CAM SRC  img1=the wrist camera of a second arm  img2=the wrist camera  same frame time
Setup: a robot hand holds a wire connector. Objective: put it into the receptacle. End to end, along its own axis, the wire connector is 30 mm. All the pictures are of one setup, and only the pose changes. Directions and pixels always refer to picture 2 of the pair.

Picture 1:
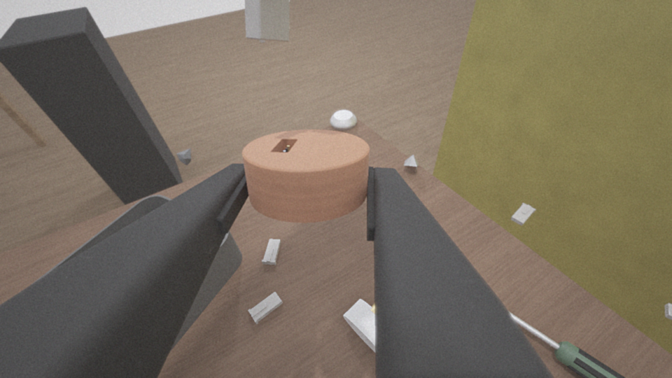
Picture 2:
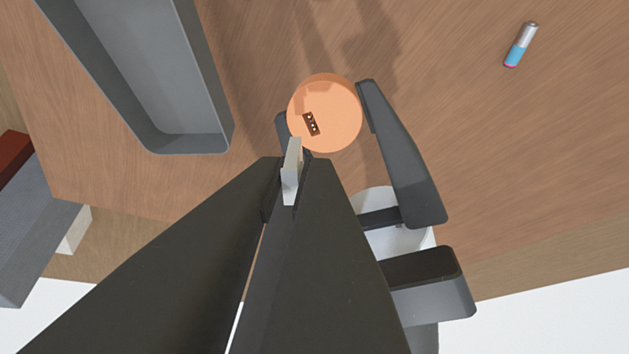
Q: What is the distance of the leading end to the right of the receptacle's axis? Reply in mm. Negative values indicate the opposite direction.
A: -3.2

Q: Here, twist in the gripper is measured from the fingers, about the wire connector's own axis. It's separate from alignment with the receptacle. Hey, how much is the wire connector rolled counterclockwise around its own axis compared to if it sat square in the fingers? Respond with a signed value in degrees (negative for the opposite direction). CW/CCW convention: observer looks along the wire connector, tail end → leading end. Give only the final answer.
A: 0

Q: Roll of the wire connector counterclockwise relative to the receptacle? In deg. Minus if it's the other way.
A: -21

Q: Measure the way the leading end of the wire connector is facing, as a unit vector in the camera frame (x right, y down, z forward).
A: [0.03, -0.54, 0.84]

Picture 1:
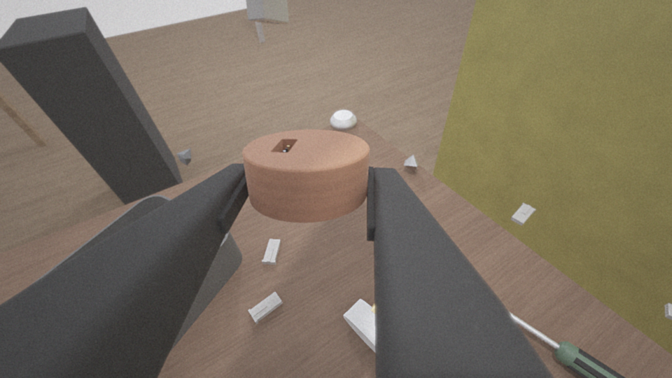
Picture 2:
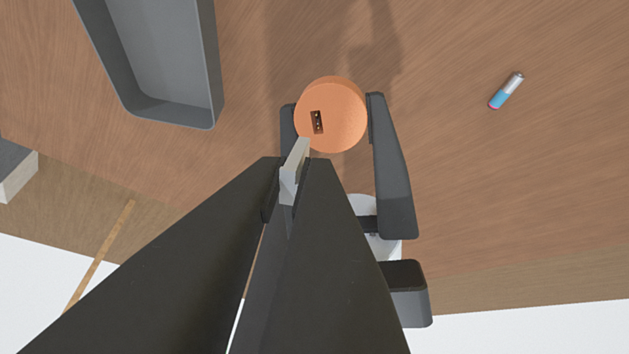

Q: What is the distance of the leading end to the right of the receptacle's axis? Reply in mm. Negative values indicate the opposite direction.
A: -2.0

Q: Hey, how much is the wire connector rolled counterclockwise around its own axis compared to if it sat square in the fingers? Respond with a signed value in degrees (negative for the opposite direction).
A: -6

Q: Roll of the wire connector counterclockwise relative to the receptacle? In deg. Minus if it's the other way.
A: -14

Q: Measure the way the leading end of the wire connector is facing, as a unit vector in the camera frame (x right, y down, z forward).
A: [0.17, -0.53, 0.83]

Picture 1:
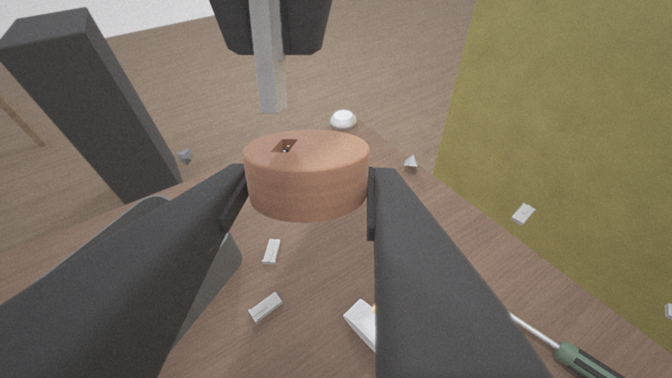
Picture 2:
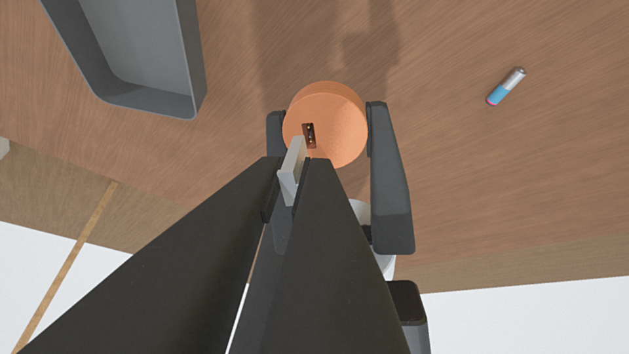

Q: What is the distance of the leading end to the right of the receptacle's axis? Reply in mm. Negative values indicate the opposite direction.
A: -2.1

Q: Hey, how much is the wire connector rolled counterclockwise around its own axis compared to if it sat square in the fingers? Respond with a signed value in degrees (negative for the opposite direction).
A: 8

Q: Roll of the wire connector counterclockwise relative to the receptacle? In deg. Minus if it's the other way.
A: 2

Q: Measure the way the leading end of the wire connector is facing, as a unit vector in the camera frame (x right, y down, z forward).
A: [0.11, -0.57, 0.81]

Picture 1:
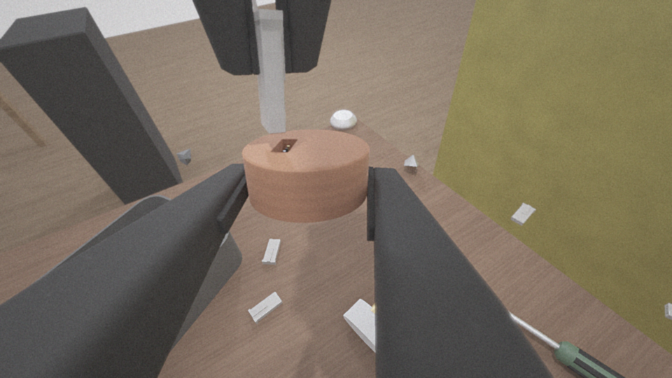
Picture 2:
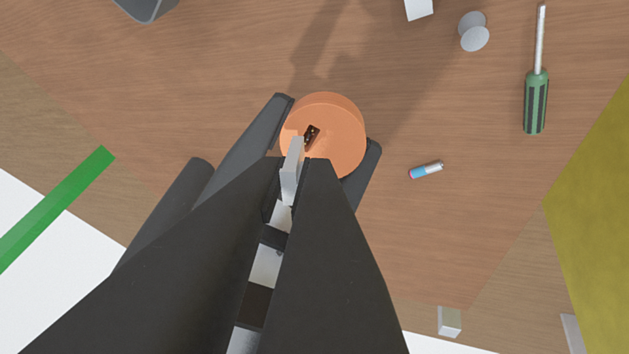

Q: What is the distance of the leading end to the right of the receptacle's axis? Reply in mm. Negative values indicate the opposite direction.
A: -2.8

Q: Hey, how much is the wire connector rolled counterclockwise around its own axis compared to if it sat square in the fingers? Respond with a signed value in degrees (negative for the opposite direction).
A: 0

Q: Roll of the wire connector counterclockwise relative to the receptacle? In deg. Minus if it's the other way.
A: 29

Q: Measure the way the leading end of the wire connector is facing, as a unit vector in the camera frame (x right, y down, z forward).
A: [0.07, -0.56, 0.82]
